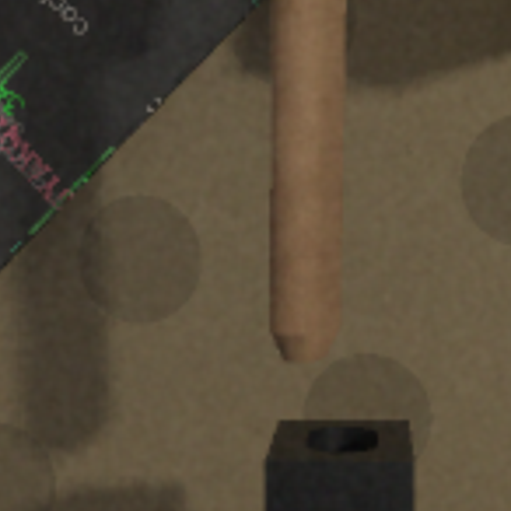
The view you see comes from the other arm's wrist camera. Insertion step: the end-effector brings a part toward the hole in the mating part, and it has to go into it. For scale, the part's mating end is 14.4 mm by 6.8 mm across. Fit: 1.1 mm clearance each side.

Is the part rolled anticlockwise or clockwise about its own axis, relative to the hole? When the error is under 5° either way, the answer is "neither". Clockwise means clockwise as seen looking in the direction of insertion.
clockwise
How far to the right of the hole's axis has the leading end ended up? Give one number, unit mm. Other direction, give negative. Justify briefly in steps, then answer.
Leading end at (305, 358), hole at (342, 438)
Gap along the axis ≈ 9.4 mm
Pushed straight in, it lands at (305, 428)
Its miss has a component of 37.2 px to the left
Scale that way ≈ 7.7 px/mm
Offset = 37.2 / 7.7 = 4.8 mm
Answer: -4.8
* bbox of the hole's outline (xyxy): [305, 426, 377, 452]
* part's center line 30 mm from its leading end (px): (308, 126)
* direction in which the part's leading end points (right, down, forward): [-0.02, 0.99, 0.15]
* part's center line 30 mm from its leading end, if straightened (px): (306, 126)
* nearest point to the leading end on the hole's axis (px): (342, 366)
